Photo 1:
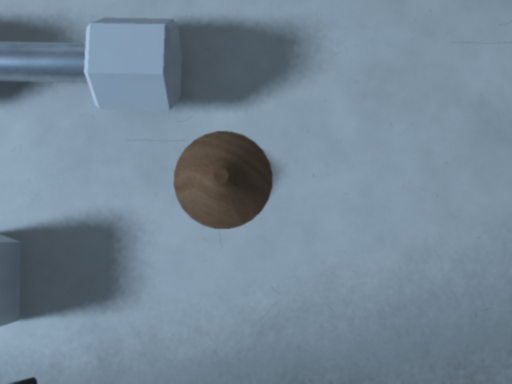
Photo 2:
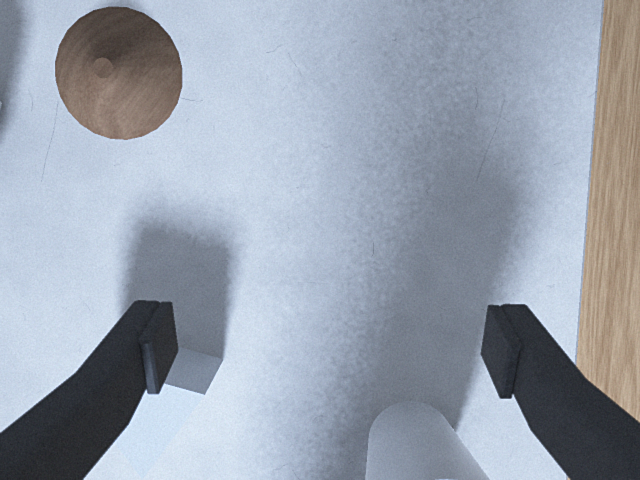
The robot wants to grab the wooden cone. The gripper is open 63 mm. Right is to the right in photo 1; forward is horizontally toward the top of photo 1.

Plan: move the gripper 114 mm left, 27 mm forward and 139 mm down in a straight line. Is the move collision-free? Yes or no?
No
